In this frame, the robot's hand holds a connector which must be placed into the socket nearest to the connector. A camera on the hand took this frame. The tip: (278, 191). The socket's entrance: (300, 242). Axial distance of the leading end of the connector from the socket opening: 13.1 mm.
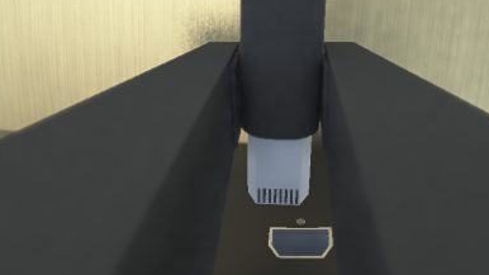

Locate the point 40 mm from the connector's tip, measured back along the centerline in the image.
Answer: (283, 2)
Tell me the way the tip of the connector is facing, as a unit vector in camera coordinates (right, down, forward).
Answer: [-0.03, 0.96, 0.28]
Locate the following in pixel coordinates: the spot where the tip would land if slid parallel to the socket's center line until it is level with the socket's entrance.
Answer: (279, 242)
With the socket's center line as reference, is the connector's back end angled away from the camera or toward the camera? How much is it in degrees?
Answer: Toward, 5°
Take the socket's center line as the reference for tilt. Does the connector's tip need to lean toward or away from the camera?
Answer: It needs to lean toward the camera.
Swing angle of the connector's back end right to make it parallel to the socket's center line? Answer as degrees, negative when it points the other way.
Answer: -2
